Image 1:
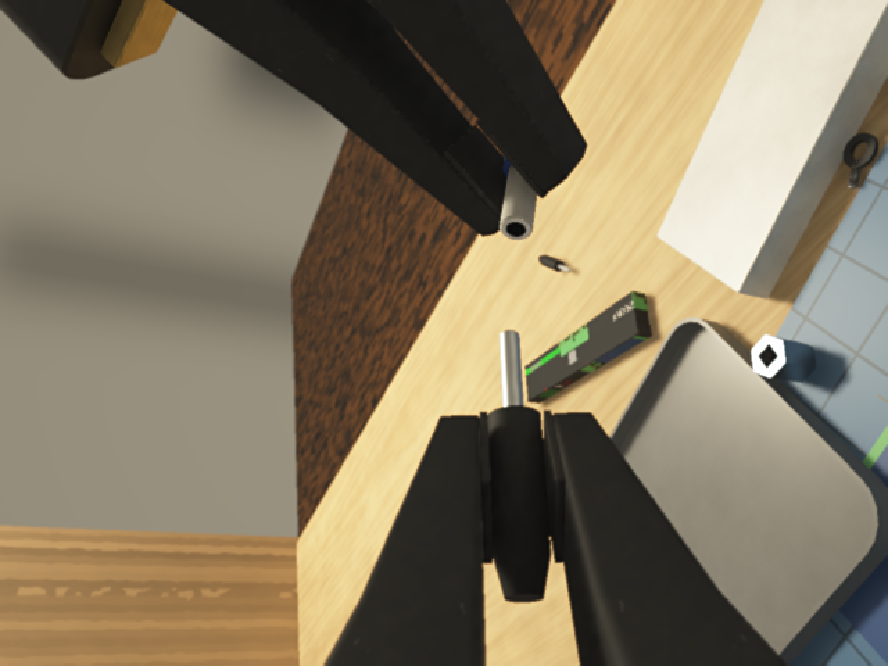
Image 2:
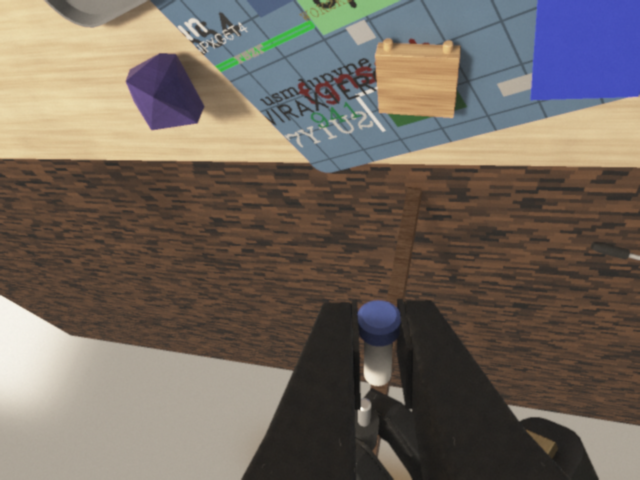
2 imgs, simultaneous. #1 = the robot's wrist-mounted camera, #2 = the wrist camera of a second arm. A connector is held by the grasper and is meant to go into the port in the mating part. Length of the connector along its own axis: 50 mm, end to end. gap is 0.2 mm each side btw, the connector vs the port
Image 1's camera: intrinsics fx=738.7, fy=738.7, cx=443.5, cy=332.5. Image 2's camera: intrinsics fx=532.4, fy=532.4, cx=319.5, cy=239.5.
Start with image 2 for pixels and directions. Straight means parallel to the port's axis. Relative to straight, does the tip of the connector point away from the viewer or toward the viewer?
toward
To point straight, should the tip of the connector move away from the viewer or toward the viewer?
away
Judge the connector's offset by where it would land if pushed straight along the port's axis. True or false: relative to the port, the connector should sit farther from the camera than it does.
False
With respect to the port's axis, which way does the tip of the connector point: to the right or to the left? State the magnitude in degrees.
right, 1°
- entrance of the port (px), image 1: x=516, y=229
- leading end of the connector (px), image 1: x=509, y=333
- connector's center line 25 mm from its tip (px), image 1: x=516, y=452
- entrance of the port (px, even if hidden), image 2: x=377, y=374
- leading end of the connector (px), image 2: x=364, y=404
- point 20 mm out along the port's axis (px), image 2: x=376, y=412
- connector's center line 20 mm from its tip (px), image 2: x=363, y=422
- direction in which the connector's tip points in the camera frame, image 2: [-0.06, -0.56, -0.83]
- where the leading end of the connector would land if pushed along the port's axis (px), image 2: x=364, y=359
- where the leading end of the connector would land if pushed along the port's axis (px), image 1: x=521, y=248
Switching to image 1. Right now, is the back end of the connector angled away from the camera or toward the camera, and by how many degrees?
Away from the camera, 7 degrees
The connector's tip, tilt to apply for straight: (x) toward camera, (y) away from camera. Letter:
y
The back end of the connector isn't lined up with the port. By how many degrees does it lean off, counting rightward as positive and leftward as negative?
+9°
